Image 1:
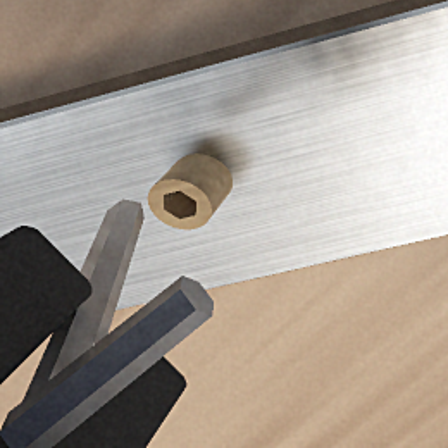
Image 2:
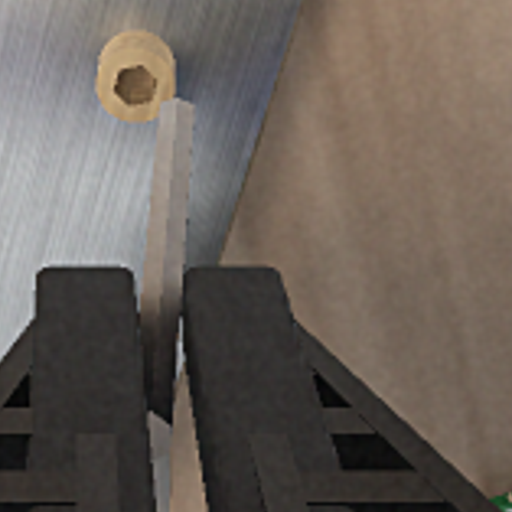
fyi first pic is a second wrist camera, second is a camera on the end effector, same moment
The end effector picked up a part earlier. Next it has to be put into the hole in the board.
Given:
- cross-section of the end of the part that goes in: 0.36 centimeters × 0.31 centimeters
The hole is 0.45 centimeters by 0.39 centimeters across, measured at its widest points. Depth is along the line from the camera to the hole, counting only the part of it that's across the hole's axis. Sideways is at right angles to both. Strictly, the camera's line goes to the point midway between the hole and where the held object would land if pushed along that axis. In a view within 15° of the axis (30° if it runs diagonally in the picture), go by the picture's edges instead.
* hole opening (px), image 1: (179,205)
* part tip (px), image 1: (126,213)
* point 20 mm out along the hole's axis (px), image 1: (55,348)
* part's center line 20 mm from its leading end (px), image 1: (86,318)
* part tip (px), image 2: (177,108)
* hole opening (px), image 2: (135,85)
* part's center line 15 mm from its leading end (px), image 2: (165,253)
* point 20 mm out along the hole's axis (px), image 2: (130,178)
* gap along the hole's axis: 5.5 mm
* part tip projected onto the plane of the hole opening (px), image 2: (176,86)
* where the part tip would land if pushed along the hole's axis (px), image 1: (156,182)
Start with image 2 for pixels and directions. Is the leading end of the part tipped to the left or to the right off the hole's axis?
right
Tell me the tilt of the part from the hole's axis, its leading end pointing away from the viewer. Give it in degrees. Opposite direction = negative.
-29.2
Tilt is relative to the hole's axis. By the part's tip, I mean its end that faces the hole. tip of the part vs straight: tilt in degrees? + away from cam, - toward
-29.2°
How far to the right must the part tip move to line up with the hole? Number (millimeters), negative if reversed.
-3.9
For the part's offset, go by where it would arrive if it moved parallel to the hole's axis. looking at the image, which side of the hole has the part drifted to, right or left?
right
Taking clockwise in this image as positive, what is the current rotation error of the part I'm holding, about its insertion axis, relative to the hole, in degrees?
-14.3°
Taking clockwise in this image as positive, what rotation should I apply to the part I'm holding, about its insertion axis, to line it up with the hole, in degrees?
+14.3°
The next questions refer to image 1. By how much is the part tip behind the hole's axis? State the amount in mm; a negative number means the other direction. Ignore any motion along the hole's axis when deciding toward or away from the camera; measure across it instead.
-0.9
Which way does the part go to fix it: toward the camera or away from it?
Away from the camera, 0.9 mm.
